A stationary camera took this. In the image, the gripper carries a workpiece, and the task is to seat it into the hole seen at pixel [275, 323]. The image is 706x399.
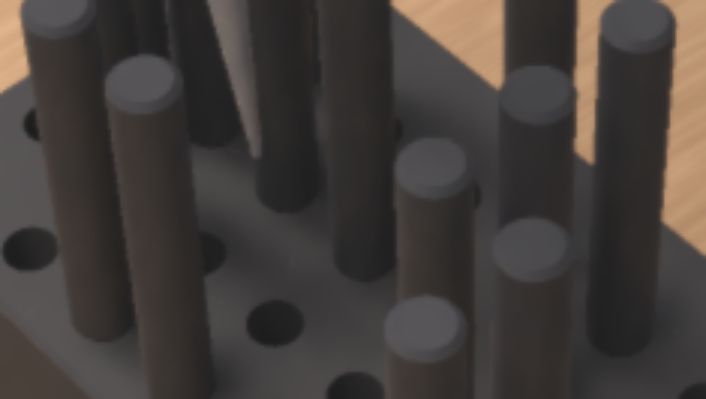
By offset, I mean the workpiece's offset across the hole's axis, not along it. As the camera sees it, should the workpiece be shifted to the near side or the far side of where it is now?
the near side

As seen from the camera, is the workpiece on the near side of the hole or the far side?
far

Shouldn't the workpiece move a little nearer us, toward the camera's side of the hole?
Yes

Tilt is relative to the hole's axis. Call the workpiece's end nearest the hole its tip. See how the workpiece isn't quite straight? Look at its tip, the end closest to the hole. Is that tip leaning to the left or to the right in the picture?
Right
